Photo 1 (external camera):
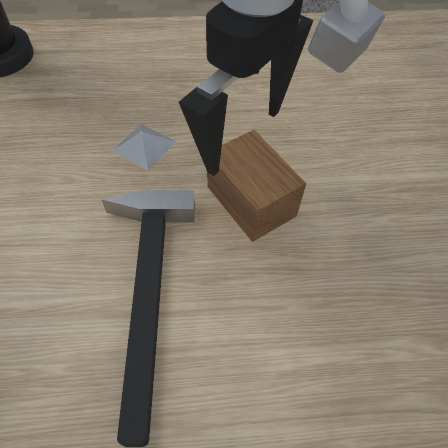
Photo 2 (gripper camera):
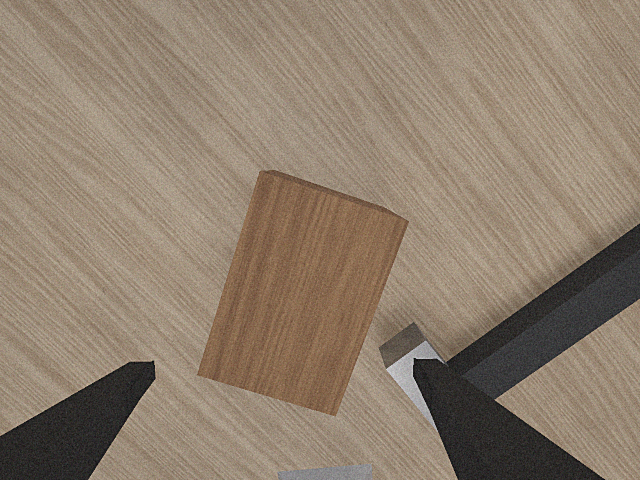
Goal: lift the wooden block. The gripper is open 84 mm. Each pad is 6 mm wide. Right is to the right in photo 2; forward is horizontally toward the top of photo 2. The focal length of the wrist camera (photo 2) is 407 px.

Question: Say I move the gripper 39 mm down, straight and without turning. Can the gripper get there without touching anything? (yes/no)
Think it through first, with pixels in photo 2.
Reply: Path of the gripper's tip: (284, 368) to (291, 322)
Height above the table: 72 mm to 33 mm
Nothing is in the way.
Answer: yes

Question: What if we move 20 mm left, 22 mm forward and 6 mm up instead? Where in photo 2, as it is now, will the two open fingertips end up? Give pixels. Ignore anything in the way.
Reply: (75, 311) and (354, 309)
